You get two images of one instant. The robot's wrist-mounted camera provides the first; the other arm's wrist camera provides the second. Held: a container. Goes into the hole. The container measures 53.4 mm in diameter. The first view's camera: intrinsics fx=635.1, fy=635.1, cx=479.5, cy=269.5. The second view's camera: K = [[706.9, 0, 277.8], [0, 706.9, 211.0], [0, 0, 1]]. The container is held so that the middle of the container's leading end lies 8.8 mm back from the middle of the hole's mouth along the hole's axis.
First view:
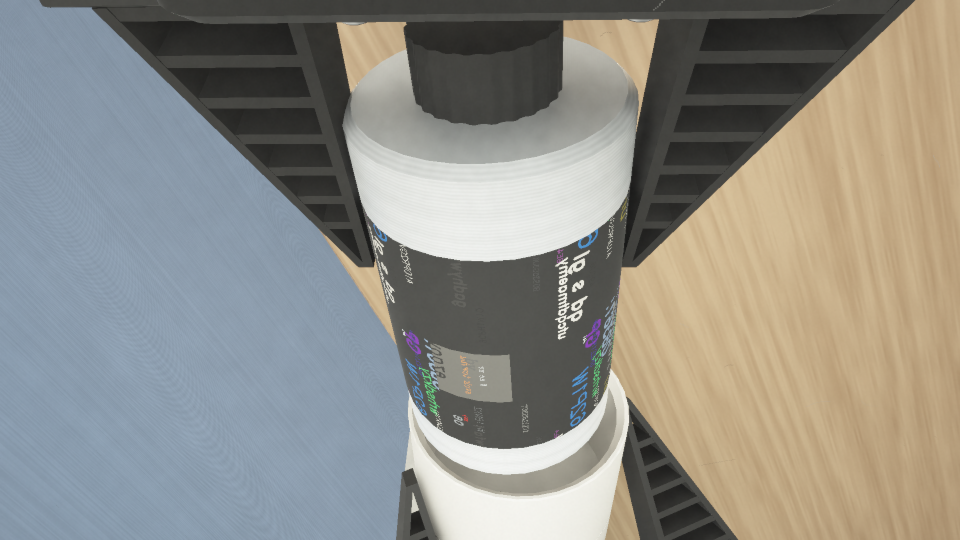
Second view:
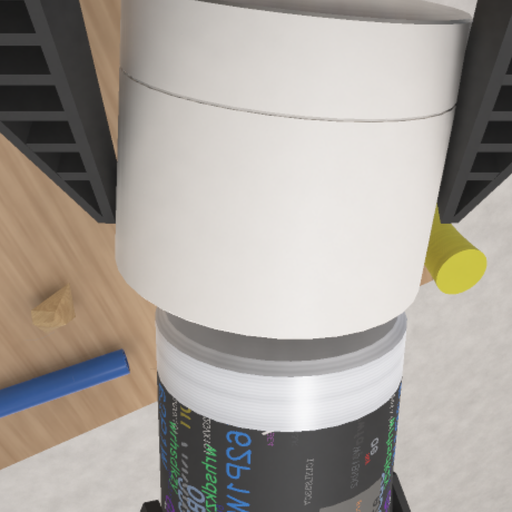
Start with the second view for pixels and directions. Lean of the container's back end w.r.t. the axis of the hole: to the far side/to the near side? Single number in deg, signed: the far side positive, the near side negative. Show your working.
Leading end at [281, 300]
50 mm back along its center line: [275, 492]
If it were straight, that would be at [259, 483]
The difference has a component of 7.3 px to the near side
At about 3.07 px/mm, that's 7.3 / 3.07 = 2.4 mm
Its back end leans asin(2.4 / 50) = 3° that way, so its leading end points to the far side
Final answer: -3
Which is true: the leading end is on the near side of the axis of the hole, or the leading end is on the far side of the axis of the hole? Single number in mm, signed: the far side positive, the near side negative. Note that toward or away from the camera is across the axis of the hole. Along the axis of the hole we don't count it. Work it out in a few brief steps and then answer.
The second view: leading end at [281, 300], hole at [268, 258]
The first view: leading end at [508, 389], hole at [517, 401]
Let g be the gap along the axis, d the offset away from the second view's camera, and s the offset to the right in the second view
s ≈ 3.8 mm
In the second view it looks 8.7 mm out along the axis: 0.9 g - 0.43 d + 0.01 s = 8.7
In the first view it looks 3.1 mm out along the axis: 0.64 g + 0.68 d - 0.35 s = 3.1
Solving: g = 8.8 mm, d = -1.8 mm
Final answer: -1.8
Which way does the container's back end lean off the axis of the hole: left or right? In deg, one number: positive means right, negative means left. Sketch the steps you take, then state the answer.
Leading end at [281, 300]
50 mm back along its center line: [275, 492]
If it were straight, that would be at [259, 483]
The difference has a component of 17.2 px right
At about 4.2 px/mm, that's 17.2 / 4.2 = 4.1 mm
Its back end leans asin(4.1 / 50) = 5° that way, so its leading end points left
Final answer: 5
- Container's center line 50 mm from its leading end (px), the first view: [499, 254]
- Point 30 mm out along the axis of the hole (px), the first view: [519, 325]
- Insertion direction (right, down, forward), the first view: [0.02, 0.78, 0.62]
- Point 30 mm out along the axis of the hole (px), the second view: [255, 377]
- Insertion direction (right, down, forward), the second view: [0.11, -0.92, -0.37]
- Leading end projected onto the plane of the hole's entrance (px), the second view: [286, 264]
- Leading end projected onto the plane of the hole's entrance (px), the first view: [508, 409]
